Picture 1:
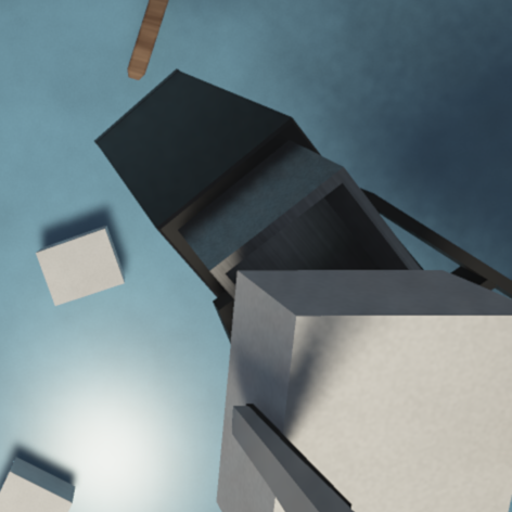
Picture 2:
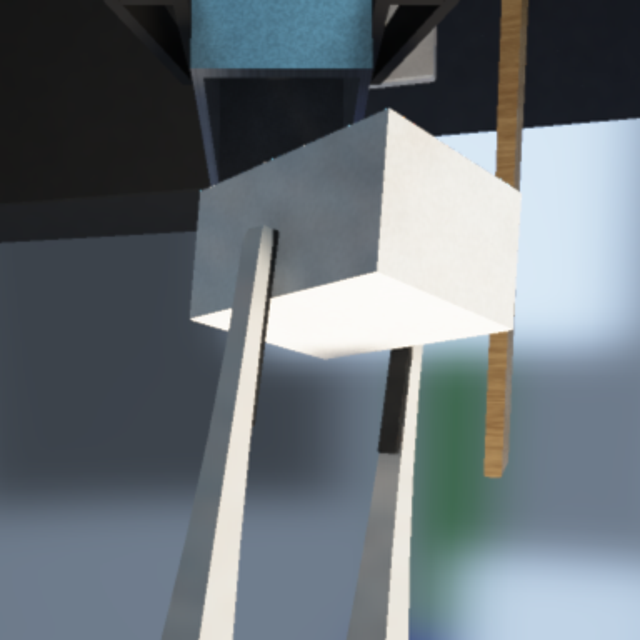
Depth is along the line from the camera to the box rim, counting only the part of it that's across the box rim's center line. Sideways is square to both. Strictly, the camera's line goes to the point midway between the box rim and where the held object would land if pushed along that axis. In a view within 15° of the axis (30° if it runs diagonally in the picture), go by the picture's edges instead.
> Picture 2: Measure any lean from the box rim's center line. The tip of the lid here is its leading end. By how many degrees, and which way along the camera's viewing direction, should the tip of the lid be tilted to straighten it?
4° away from the camera
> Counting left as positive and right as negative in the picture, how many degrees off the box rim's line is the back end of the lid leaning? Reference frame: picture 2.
5°
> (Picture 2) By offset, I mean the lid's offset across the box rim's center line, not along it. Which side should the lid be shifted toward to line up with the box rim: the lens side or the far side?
the far side
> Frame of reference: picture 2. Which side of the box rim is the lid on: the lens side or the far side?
the lens side
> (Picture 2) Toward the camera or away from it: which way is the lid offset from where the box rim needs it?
Toward
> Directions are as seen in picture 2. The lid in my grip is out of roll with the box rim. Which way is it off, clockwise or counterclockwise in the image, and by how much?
Clockwise, by 43°.
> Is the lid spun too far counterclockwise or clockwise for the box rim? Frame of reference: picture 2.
Clockwise
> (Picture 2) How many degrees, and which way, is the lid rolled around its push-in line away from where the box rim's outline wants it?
43° clockwise.
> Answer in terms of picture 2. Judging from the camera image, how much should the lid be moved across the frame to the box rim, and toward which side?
11.8 mm toward the left
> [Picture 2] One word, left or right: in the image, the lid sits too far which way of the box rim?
right
